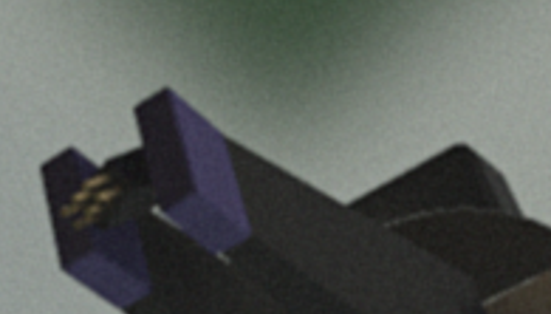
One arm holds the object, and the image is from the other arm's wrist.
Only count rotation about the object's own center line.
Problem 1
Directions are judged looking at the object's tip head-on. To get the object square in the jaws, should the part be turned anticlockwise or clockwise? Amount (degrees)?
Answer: clockwise, 18°
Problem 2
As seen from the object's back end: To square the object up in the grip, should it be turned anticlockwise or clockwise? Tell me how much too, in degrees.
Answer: anticlockwise, 18°
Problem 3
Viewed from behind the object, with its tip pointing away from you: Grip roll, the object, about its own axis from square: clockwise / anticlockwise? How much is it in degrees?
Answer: clockwise, 18°
